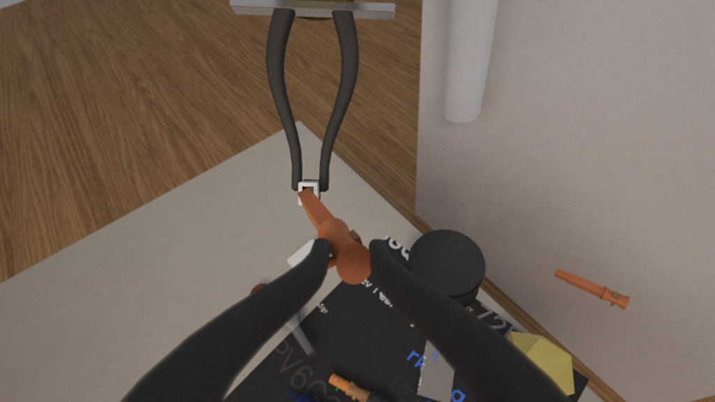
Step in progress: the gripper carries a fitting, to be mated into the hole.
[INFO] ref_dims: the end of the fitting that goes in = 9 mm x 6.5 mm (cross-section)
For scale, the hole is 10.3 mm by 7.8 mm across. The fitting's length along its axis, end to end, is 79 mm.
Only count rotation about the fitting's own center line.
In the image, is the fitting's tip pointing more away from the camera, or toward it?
Away

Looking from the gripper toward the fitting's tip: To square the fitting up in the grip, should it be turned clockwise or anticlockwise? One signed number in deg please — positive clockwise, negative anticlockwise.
20

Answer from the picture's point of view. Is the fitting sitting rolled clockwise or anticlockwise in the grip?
Anticlockwise

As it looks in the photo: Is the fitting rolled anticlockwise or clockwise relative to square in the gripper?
Anticlockwise
